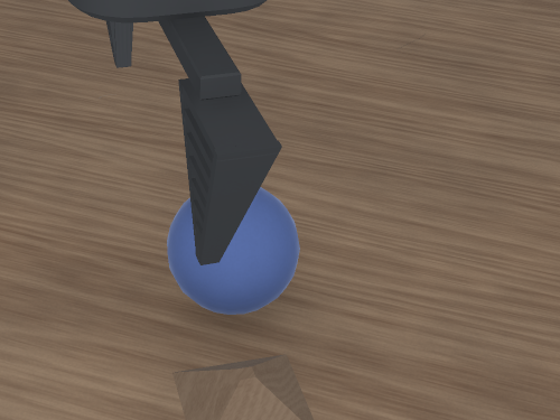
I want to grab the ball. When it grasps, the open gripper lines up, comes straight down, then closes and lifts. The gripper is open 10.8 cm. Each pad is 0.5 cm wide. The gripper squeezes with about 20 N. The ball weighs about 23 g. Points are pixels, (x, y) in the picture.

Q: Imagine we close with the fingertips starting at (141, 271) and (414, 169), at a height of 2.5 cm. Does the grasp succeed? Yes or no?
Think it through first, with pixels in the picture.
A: Way in: clear.
The fingers overlap it by 1.6 cm from their tips.
Width at the pads: 3.9 cm
Once gripped, the pads press on it about 10° from head-on.
Weight: about 23 g
Center of mass: (233, 247), 0.1 cm horizontally from the middle of where it's gripped
The pads can hold that.
Answer: Yes
